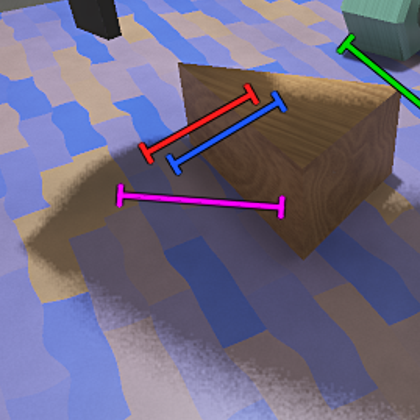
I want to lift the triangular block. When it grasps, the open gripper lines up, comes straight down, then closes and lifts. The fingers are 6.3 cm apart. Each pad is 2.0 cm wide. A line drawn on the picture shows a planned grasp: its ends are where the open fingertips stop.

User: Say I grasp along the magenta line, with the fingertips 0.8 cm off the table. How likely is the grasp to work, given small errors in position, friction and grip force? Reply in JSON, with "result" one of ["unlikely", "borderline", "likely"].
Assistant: {"result": "unlikely"}
